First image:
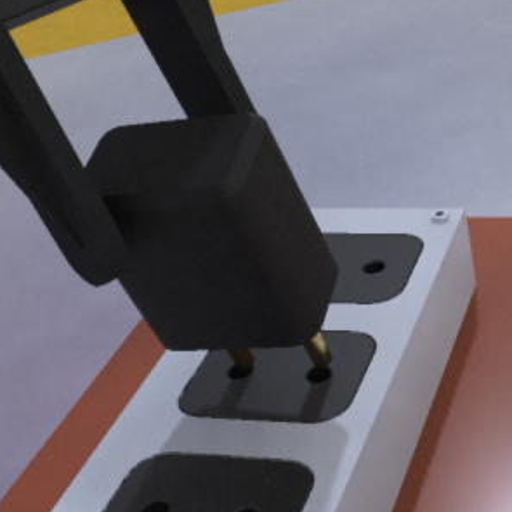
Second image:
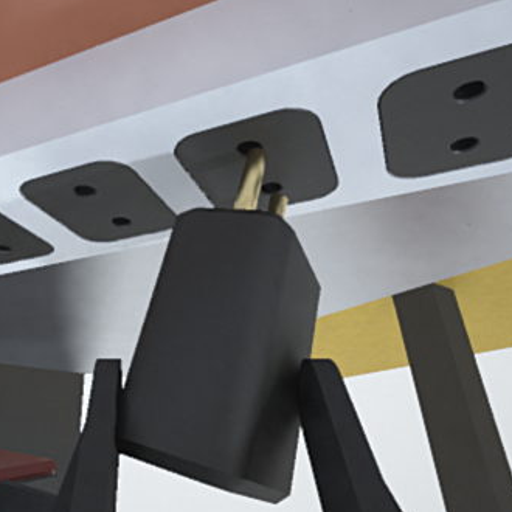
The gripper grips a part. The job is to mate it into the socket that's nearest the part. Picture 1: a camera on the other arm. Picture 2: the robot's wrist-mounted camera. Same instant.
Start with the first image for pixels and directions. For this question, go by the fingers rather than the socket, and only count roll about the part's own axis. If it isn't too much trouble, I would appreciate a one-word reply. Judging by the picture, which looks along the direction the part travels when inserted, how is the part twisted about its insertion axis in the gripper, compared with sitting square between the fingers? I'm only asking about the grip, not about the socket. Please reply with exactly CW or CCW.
CCW
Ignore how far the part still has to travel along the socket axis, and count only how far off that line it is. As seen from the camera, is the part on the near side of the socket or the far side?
far
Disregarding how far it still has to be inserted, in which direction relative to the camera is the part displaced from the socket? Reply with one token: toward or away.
away
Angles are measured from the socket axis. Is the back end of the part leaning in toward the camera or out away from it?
toward
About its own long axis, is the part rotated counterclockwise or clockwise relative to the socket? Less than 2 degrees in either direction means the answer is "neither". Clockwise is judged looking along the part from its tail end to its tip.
neither
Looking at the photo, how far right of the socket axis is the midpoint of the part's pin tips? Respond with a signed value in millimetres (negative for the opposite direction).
1.8
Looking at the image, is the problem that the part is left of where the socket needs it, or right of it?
It's right of it.
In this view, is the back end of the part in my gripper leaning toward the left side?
Yes
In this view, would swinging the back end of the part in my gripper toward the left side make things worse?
Yes
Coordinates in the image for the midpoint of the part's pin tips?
(284, 362)
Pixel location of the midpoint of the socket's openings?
(278, 372)
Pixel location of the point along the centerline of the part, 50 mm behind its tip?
(193, 208)
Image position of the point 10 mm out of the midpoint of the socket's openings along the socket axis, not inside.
(269, 335)
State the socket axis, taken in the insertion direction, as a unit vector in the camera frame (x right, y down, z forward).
[0.15, 0.90, 0.42]
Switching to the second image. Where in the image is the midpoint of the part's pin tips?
(269, 175)
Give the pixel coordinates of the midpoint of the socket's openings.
(260, 170)
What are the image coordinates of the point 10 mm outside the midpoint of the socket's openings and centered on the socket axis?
(265, 207)
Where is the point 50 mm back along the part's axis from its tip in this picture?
(220, 394)
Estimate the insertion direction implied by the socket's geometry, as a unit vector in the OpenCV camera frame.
[0.00, -0.86, 0.51]
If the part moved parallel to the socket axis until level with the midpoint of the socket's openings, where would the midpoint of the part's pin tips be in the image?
(268, 170)
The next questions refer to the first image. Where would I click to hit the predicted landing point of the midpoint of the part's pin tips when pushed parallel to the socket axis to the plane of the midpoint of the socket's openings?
(285, 367)
